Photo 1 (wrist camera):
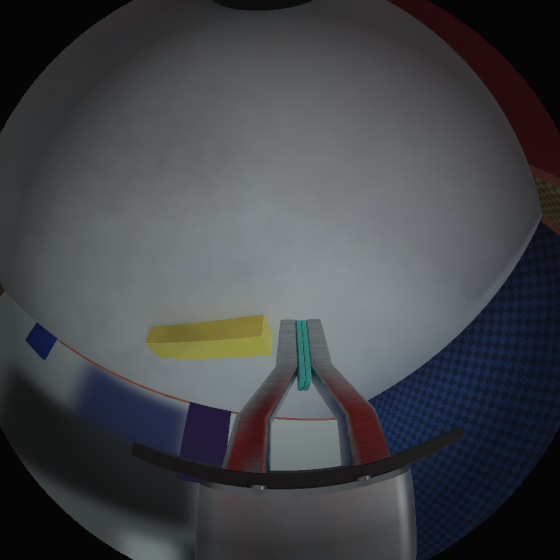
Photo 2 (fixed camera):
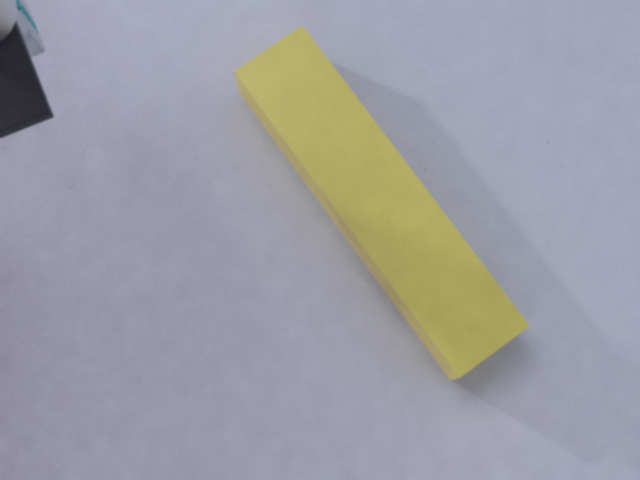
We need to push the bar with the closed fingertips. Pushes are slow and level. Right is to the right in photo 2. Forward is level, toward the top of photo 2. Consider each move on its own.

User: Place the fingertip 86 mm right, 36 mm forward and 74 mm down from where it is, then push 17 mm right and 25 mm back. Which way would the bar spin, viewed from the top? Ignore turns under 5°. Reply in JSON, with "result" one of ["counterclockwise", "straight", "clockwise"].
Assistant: {"result": "straight"}

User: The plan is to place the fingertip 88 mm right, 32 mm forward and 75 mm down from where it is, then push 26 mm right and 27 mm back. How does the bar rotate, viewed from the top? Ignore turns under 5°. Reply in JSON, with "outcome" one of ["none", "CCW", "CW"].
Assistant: {"outcome": "none"}
